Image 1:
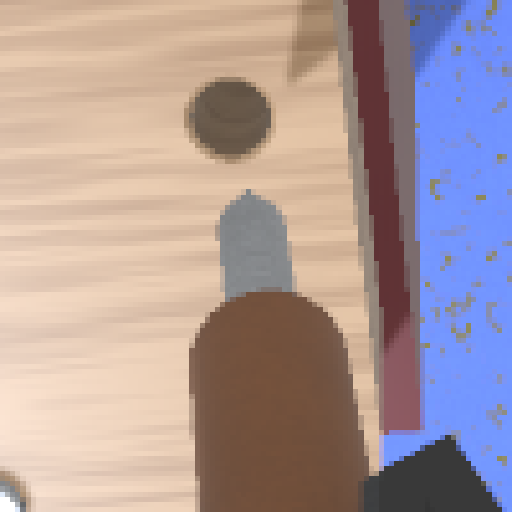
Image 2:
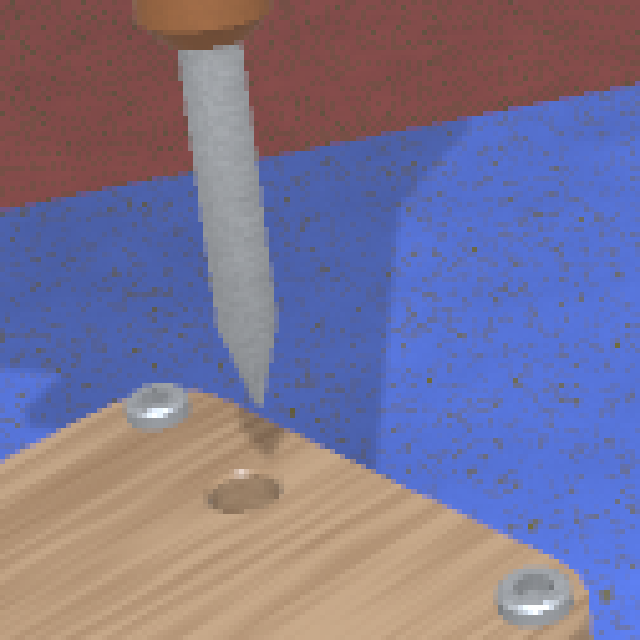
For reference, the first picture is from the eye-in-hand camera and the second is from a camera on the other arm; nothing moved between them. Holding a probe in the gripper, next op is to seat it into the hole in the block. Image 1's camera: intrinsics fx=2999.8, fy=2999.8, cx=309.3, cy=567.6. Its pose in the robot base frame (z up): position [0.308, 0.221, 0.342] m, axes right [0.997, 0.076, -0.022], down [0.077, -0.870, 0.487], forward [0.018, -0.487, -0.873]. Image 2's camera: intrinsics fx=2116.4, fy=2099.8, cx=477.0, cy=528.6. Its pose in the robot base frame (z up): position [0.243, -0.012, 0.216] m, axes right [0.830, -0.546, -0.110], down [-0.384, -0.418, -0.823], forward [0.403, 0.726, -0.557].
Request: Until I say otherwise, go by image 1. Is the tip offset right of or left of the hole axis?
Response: right
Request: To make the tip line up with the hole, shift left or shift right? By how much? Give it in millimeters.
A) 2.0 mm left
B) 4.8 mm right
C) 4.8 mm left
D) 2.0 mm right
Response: A
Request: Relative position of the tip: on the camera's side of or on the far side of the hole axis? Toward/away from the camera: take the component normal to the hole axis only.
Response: far side
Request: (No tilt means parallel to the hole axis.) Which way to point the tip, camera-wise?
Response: Toward the camera.
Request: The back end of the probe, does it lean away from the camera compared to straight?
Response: No
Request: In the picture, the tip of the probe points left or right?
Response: left
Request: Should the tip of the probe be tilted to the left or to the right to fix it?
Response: The tip should be tilted to the right.
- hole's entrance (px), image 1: (230, 119)
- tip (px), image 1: (247, 194)
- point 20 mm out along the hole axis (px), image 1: (218, 216)
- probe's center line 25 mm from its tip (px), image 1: (262, 315)
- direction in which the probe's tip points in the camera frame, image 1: [-0.06, -0.45, 0.89]
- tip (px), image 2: (258, 404)
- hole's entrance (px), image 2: (244, 490)
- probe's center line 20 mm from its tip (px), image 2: (228, 182)
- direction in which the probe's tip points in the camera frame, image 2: [0.07, 0.87, 0.48]
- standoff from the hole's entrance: 9.2 mm
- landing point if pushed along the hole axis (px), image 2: (276, 493)
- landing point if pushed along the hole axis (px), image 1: (252, 150)
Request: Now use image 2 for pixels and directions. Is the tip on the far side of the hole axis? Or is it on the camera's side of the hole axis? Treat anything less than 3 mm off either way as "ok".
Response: ok
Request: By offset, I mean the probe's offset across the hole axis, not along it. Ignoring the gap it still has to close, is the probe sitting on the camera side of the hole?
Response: Yes
